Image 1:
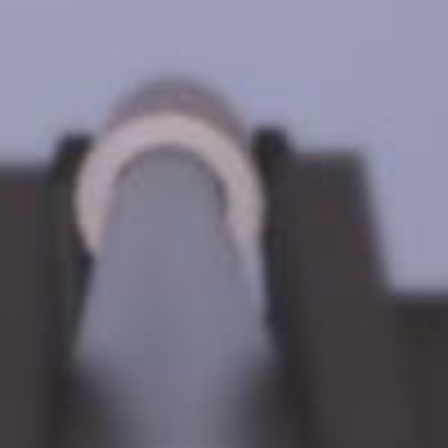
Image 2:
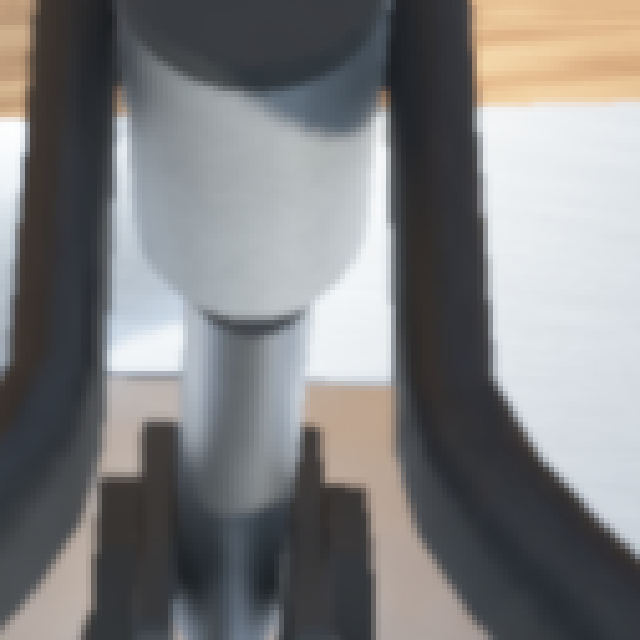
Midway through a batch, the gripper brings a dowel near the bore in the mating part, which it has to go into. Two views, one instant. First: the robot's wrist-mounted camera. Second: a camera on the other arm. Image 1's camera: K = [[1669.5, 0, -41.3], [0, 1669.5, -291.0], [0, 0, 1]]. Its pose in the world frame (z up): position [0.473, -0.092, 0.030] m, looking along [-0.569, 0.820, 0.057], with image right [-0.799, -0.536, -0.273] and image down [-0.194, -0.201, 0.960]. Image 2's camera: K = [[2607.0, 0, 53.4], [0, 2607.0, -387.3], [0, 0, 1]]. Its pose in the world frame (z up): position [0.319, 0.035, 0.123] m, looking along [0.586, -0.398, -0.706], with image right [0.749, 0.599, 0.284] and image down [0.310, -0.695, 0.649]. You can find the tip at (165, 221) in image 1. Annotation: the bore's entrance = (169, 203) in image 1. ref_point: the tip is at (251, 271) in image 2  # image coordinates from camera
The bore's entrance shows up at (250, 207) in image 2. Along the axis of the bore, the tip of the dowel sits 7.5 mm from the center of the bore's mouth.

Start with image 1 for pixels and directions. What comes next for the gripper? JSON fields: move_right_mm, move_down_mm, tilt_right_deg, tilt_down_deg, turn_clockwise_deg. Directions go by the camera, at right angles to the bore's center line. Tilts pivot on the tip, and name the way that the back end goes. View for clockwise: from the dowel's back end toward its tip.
{"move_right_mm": 0.1, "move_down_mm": 0.1, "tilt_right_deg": -1, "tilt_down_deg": 1, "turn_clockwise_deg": 0}
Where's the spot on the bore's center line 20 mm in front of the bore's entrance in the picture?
(162, 265)
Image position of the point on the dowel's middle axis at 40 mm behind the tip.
(177, 405)
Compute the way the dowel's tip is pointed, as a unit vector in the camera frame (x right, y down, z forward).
[0.11, 0.16, 0.98]
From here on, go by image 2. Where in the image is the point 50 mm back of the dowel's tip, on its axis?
(227, 575)
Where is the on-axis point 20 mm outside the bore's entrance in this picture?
(249, 370)
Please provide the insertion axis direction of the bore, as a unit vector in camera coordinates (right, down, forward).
[-0.06, -0.60, -0.80]
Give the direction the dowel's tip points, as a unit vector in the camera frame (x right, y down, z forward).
[-0.03, -0.59, -0.81]
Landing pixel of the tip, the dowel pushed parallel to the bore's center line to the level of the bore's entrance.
(252, 205)
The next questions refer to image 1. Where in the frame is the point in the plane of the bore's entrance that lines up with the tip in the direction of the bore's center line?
(167, 201)
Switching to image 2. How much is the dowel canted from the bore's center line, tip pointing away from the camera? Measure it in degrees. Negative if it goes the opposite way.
-1
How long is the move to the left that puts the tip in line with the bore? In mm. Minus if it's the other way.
0.1
